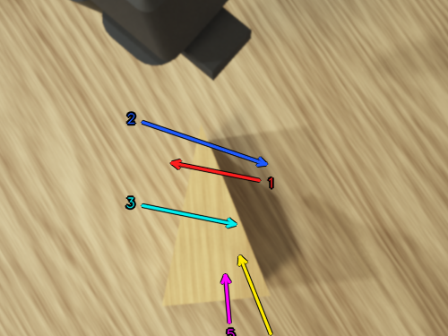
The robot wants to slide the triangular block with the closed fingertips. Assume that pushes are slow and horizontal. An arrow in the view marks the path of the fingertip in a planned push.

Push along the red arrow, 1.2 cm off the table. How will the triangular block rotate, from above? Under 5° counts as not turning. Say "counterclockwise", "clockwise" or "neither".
counterclockwise
